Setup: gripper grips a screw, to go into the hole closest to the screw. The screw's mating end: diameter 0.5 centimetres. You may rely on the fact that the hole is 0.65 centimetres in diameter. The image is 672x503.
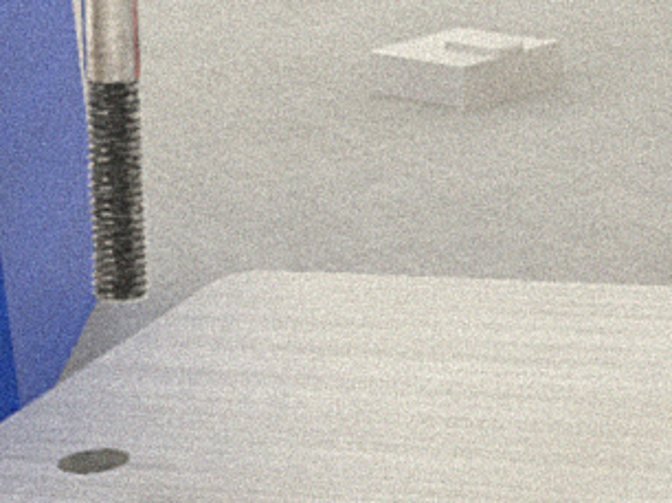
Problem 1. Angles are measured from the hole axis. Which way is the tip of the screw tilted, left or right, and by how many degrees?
Left, 4 degrees

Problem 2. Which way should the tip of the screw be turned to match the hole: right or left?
Right

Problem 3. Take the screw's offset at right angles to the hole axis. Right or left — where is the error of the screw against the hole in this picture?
Right

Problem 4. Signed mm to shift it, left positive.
4 mm

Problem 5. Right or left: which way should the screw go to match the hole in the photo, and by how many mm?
Left, 4 mm

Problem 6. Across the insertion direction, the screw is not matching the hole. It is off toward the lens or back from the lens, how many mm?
Back from the lens, 5 mm.

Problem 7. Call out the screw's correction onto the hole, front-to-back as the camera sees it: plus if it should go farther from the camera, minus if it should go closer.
-5 mm
